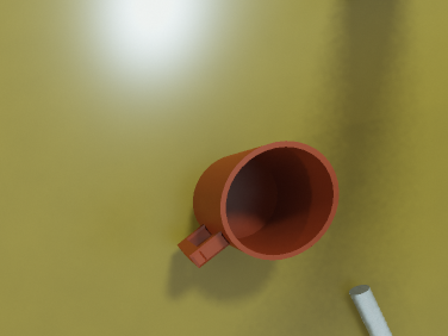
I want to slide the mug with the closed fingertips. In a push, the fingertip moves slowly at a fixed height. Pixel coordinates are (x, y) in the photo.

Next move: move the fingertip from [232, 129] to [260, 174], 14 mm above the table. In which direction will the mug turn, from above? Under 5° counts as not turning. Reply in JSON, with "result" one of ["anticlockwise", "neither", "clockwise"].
{"result": "clockwise"}
